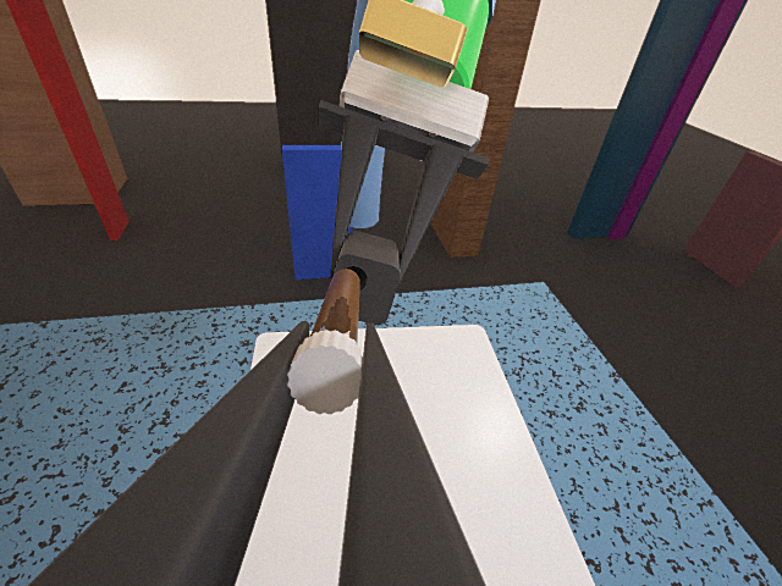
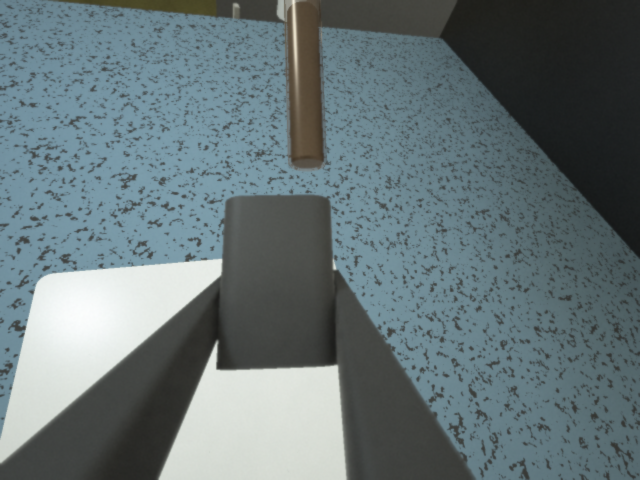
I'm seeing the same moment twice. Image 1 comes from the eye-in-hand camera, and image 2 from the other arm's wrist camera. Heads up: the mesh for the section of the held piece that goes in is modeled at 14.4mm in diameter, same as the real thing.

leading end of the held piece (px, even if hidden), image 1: x=345, y=282
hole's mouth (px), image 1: x=353, y=279
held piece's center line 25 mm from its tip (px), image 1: x=343, y=294
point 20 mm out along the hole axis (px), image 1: x=350, y=293
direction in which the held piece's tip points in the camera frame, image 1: [-0.07, -0.24, 0.97]
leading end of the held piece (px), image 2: x=307, y=165
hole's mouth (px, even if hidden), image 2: x=298, y=209
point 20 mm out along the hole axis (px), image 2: x=297, y=161
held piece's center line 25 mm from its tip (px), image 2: x=305, y=101
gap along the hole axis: 16.1 mm
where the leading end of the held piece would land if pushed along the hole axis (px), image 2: x=308, y=206
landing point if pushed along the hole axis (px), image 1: x=348, y=271

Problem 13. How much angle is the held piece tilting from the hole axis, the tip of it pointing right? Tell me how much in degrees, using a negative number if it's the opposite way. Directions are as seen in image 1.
-1

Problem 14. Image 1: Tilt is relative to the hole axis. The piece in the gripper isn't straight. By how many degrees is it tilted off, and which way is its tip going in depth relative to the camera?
9°, tip away from the camera

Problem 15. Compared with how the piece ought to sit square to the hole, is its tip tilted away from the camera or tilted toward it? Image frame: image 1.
Away from the camera

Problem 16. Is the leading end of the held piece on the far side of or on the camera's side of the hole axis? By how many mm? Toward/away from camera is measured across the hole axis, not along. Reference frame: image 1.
3.6 mm to the camera's side

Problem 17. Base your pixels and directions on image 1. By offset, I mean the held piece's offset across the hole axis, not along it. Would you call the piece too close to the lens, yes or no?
Yes

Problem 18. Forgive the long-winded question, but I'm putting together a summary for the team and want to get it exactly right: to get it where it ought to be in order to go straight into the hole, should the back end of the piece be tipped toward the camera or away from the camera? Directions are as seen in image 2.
Away
